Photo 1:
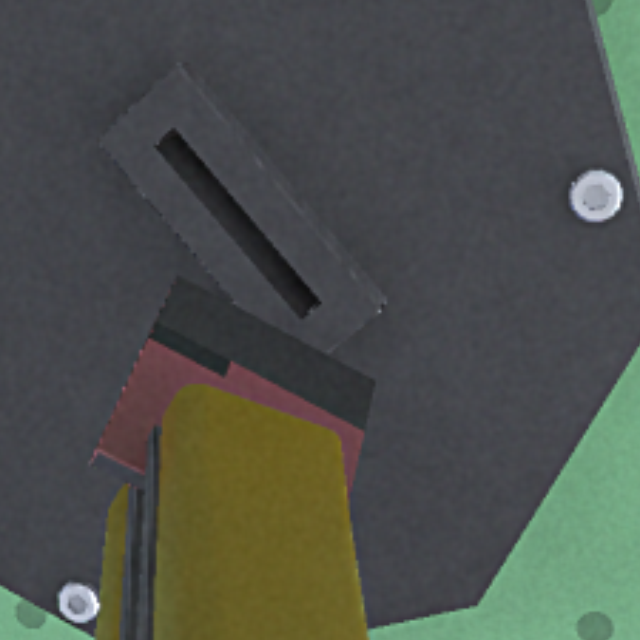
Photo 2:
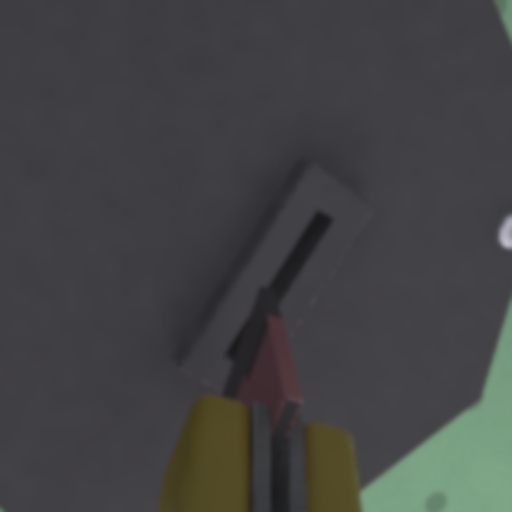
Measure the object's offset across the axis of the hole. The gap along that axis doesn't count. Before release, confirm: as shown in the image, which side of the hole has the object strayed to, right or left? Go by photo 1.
Right
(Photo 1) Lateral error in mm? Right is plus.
5.7 mm
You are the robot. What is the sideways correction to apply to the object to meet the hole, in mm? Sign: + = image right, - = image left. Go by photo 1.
-5.7 mm
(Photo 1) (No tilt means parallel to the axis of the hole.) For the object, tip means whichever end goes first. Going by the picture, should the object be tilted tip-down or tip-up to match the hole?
tip-down
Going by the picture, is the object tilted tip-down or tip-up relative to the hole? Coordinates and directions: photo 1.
tip-up
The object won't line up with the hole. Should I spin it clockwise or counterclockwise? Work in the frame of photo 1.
Spin it 18.2° clockwise.
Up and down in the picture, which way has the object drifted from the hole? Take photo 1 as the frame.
Down
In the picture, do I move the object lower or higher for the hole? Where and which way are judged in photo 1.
Move it higher in the picture.
